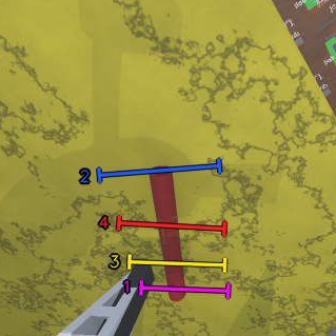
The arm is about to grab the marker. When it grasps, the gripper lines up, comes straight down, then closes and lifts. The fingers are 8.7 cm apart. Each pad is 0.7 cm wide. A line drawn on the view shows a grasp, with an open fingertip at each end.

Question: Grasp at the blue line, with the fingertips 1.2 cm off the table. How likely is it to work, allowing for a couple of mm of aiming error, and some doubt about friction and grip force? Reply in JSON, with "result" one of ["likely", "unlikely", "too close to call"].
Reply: {"result": "unlikely"}
